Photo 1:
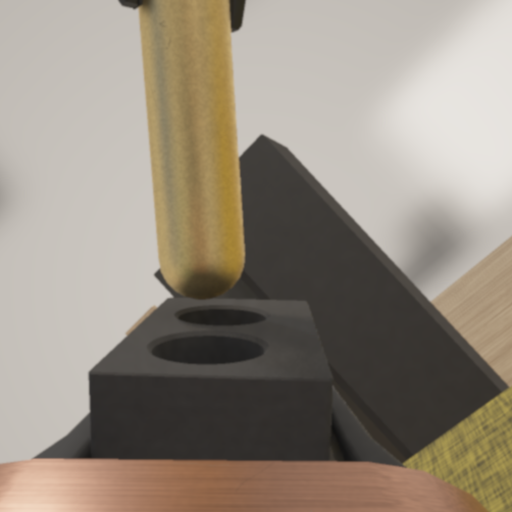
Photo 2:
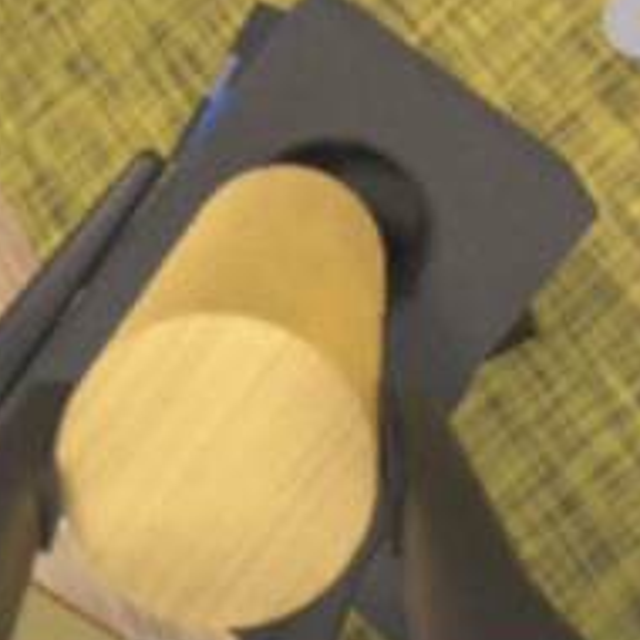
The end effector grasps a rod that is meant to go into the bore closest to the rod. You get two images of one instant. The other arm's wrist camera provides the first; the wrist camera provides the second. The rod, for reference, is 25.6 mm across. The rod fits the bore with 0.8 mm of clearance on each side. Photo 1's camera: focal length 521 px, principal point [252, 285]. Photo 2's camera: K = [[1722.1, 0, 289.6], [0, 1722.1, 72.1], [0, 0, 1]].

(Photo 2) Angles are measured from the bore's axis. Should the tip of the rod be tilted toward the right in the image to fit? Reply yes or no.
no
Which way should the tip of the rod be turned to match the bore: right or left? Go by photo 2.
Left
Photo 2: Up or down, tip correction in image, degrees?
Up 5°
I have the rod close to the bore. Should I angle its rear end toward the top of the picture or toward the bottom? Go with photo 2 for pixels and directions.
Bottom
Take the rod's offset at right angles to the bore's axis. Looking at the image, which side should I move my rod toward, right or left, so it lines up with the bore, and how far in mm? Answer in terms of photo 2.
Right, 6 mm
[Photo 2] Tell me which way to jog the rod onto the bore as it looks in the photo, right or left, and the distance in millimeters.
Right, 6 millimeters
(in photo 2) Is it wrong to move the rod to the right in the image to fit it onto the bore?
No
